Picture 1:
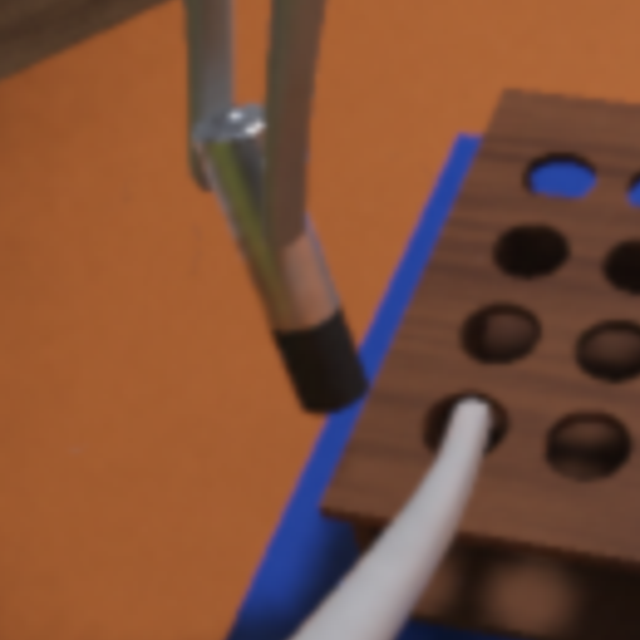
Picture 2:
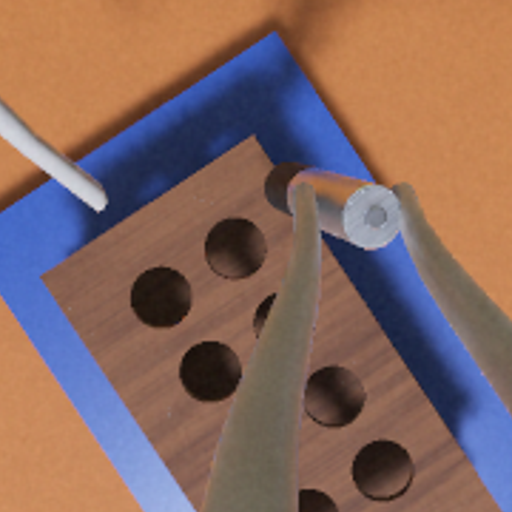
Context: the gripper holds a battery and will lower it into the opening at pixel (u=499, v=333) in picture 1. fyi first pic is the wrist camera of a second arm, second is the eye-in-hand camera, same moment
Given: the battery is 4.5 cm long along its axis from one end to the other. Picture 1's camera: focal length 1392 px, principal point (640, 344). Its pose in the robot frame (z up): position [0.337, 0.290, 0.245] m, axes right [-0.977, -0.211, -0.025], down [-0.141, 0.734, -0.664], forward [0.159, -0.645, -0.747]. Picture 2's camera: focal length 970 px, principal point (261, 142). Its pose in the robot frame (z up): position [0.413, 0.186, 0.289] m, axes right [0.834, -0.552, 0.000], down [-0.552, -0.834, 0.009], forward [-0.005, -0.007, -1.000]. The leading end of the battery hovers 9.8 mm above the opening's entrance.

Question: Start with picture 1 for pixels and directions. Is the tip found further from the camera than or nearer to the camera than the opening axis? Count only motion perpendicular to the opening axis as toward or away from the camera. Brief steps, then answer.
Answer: Tip at (334, 395), opening at (499, 333)
Gap along the axis ≈ 9.8 mm
Pushed straight in, it lands at (347, 436)
Its miss has a component of 68.5 px nearer to the camera
Scale that way ≈ 4.86 px/mm
Offset = 68.5 / 4.86 = 14.1 mm
So: Nearer

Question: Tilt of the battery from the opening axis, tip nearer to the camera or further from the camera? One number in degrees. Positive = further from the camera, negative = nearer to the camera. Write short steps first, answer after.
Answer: Tip at (334, 395)
30 mm back along its center line: (266, 215)
If it were straight, that would be at (290, 246)
The difference has a component of 42.7 px further from the camera
At about 5.13 px/mm, that's 42.7 / 5.13 = 8.3 mm
Its tail end leans asin(8.3 / 30) = 16° that way, so its tip points nearer to the camera
So: -16
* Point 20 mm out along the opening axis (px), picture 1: (486, 243)
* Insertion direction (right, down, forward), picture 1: [0.03, 0.66, 0.75]
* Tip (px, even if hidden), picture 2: (288, 186)
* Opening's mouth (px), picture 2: (284, 322)
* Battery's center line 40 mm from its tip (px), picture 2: (364, 213)
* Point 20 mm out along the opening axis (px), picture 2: (287, 342)
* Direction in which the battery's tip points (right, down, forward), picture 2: [-0.29, -0.07, 0.96]
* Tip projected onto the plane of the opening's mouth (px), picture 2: (287, 184)
